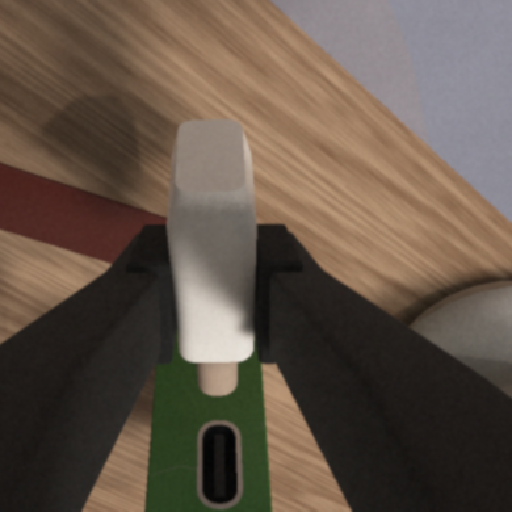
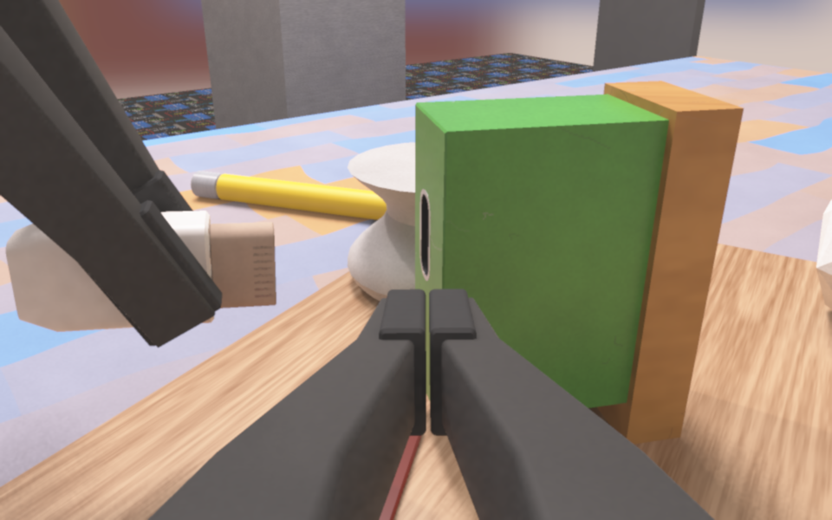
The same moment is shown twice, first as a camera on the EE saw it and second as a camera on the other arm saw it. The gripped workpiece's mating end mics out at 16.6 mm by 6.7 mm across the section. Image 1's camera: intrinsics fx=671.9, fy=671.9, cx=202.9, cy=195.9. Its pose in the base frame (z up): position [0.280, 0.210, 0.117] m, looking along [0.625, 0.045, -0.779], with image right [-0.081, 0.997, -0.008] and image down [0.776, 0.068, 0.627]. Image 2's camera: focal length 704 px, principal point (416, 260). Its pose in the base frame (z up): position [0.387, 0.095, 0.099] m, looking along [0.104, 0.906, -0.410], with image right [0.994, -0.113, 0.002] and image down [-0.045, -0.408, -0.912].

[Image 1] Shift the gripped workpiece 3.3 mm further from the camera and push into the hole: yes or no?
No. That move goes the wrong way. Swing the gripped workpiece's tail end 3° further from the camera, pivoting on its tip. Move the gripped workpiece 3.3 mm nearer to the camera. Then push it straight in.
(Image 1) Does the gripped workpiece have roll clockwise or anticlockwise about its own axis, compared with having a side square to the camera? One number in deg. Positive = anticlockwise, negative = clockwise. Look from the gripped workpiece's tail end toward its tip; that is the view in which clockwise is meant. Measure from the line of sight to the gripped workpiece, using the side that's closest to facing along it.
-1
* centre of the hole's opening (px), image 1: (219, 462)
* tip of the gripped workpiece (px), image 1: (217, 354)
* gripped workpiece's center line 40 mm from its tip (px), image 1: (211, 180)
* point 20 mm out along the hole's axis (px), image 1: (218, 403)
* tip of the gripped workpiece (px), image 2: (274, 264)
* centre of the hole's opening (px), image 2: (425, 235)
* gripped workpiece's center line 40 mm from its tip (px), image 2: (46, 274)
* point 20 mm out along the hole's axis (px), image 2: (323, 243)
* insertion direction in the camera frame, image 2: [0.98, -0.09, 0.20]
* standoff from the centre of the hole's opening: 29.6 mm
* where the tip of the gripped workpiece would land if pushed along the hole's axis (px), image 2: (425, 251)
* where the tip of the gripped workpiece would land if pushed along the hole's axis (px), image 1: (218, 446)
